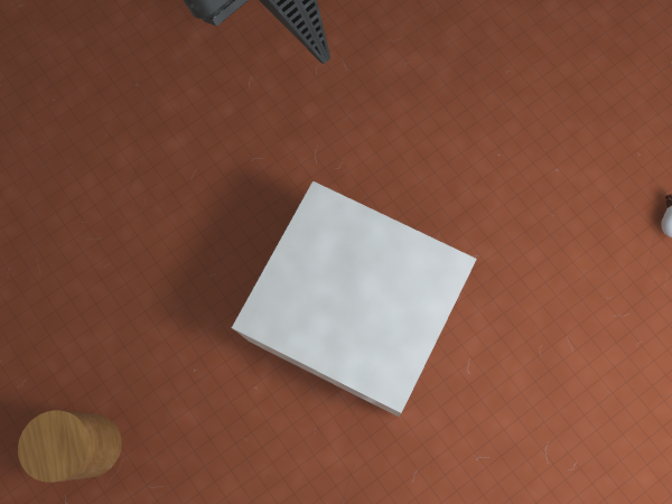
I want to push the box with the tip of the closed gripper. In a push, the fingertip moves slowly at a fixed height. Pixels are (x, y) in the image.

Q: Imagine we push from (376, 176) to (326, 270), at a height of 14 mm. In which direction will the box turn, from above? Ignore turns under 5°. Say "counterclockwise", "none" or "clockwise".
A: counterclockwise
